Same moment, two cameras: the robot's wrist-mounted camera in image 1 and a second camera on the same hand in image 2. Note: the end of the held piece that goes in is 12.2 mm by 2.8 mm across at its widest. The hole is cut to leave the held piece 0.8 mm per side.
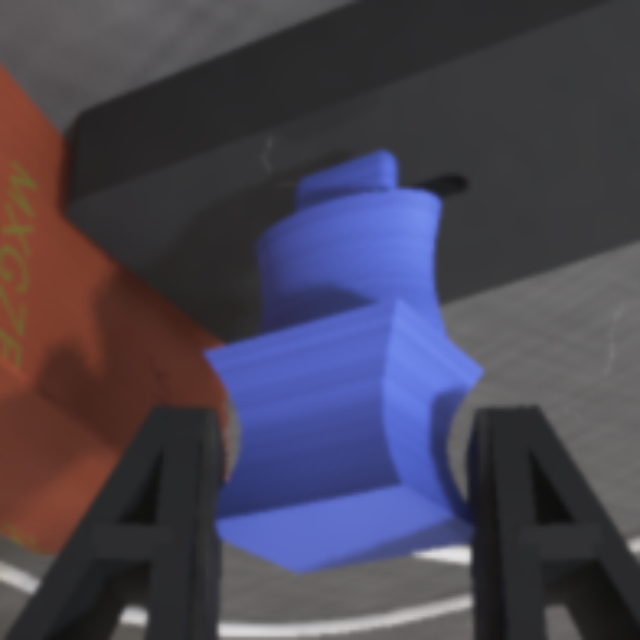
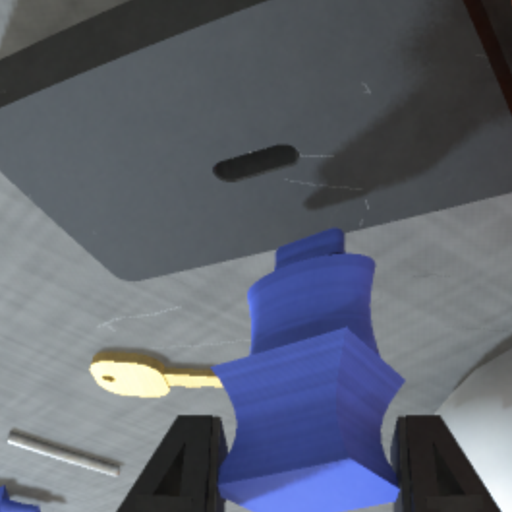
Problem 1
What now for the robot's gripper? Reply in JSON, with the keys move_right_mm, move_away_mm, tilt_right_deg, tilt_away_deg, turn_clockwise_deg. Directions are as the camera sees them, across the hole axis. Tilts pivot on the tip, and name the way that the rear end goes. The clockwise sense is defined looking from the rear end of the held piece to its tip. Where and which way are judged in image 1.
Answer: {"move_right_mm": 7.2, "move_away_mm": 13.2, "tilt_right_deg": 4, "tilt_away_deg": -1, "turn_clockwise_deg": 5}
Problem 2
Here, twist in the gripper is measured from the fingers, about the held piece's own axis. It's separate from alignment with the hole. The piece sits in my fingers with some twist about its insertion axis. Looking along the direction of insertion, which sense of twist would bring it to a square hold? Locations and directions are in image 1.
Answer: Clockwise
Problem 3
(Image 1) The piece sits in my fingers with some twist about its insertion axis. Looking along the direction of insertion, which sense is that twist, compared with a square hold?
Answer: Counterclockwise
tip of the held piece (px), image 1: [345, 171]
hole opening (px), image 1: [412, 199]
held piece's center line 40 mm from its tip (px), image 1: [345, 526]
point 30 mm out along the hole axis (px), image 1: [439, 427]
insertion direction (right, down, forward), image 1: [-0.07, -0.74, 0.67]
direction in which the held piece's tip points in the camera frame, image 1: [0.00, -0.76, 0.65]
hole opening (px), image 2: [255, 163]
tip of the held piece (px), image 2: [309, 242]
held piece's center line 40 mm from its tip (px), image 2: [309, 488]
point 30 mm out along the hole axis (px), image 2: [230, 343]
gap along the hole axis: 5 mm
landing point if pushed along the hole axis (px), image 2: [311, 218]
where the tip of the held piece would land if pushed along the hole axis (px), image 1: [342, 138]
